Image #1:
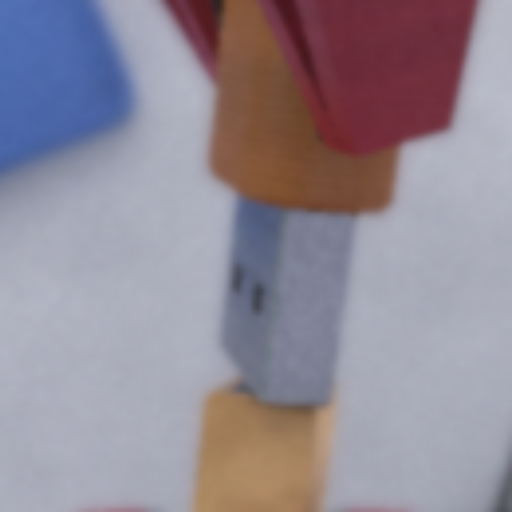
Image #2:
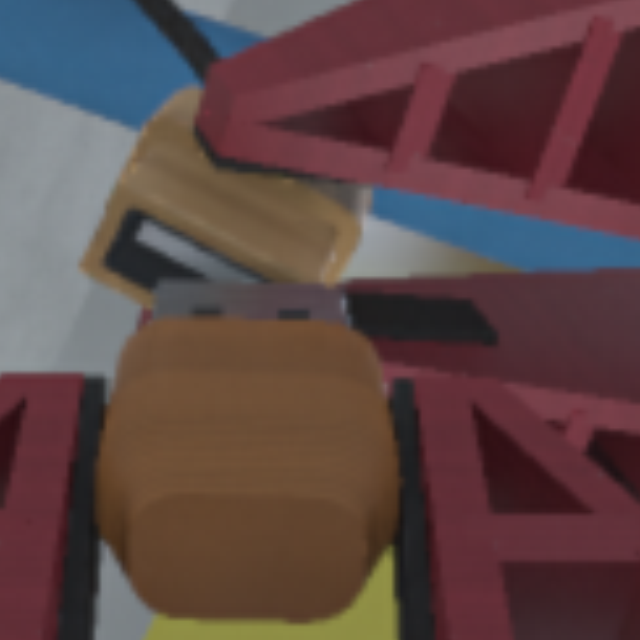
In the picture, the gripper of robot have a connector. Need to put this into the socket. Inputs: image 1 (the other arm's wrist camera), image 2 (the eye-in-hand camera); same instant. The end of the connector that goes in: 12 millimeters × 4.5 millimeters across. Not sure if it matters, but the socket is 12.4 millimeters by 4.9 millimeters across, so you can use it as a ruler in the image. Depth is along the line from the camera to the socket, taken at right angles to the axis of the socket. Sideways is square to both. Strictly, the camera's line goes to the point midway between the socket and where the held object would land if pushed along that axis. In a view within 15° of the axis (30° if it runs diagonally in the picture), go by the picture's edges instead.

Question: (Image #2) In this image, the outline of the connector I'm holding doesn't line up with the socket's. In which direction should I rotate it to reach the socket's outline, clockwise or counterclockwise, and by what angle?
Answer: Clockwise, 25°.
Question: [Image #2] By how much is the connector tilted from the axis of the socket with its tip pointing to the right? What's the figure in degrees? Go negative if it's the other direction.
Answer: -9
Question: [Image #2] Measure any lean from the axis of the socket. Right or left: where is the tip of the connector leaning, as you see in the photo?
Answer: left
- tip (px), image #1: (270, 376)
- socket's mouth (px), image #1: (277, 384)
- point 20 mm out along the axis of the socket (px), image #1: (310, 90)
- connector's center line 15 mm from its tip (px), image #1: (300, 144)
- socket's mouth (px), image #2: (197, 279)
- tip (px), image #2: (249, 313)
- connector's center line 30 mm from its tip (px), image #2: (247, 549)
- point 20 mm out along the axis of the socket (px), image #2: (127, 396)
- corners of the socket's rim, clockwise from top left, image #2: (129, 203), (297, 293), (263, 354), (98, 265)
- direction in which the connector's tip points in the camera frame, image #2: [0.01, -0.39, 0.92]
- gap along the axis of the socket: 1 mm
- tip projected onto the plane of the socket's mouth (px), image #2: (251, 308)
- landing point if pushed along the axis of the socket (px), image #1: (269, 392)
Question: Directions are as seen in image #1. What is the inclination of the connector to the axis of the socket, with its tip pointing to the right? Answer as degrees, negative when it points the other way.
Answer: -1
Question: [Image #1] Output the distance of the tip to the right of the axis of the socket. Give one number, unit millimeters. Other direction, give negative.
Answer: -1
